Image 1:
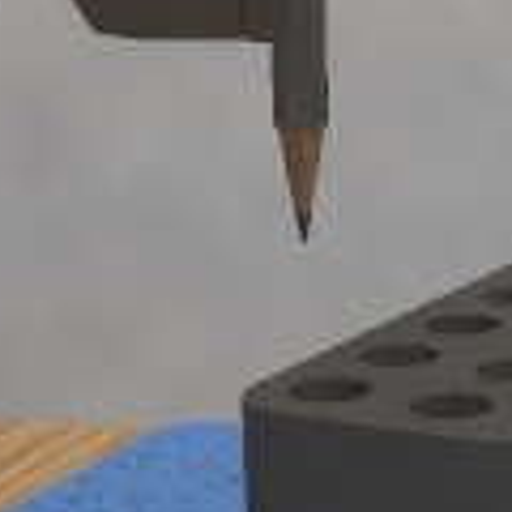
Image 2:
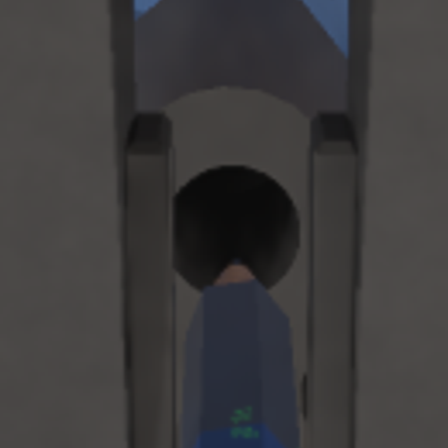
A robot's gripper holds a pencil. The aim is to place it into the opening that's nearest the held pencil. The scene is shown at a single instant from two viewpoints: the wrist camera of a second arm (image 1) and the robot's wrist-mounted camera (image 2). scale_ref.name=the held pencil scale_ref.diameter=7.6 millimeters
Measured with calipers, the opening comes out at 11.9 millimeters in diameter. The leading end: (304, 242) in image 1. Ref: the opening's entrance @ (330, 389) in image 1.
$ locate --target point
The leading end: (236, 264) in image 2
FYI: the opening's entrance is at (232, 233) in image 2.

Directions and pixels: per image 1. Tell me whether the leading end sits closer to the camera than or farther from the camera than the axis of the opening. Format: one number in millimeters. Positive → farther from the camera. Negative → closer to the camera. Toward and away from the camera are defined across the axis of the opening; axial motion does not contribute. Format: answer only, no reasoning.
-1
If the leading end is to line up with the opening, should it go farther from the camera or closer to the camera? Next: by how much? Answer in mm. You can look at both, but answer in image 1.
farther, 1 mm
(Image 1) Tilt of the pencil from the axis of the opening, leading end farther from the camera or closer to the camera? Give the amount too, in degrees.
closer, 1 degree
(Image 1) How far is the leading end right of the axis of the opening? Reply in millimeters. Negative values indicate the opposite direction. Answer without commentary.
-3
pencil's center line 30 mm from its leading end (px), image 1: (298, 26)
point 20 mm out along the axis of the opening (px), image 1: (326, 249)
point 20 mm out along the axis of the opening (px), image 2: (231, 297)
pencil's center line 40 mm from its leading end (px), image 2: (239, 440)
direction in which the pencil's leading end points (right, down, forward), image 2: [-0.01, -0.44, 0.90]
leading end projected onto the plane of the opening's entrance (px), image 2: (236, 199)
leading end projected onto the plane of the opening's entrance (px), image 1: (309, 391)
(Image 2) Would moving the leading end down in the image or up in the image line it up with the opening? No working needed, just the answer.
down
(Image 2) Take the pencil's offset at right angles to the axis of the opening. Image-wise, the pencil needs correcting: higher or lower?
Lower
